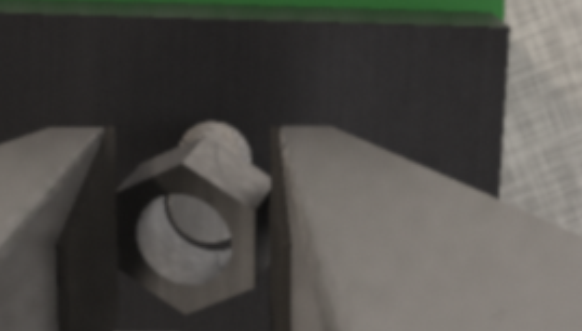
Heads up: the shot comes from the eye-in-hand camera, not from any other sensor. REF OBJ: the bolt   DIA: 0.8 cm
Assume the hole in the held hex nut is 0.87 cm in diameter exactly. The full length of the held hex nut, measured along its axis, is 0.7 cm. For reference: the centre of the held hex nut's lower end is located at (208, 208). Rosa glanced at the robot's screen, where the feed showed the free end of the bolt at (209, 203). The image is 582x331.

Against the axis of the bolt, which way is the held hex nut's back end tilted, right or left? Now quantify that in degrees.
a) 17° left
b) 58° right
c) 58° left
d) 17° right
a

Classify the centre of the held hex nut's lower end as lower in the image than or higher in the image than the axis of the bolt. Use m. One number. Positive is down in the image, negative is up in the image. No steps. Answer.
-0.0007

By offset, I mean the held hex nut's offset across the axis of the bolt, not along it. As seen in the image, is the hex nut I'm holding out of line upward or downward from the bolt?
upward

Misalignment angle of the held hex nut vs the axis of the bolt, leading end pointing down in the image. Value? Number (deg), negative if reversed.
-10

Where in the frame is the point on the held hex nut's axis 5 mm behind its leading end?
(190, 231)

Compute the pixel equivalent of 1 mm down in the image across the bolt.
10.3

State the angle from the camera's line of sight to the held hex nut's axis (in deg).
31°

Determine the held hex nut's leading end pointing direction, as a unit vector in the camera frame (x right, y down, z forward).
[0.25, -0.37, 0.89]

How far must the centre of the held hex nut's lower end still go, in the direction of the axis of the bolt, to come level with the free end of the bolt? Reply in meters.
Hard to tell when looking along the axis: roughly 0.0000 to 0.0070 m. A side view would settle it.

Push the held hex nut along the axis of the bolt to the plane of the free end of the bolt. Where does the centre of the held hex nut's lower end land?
(209, 196)
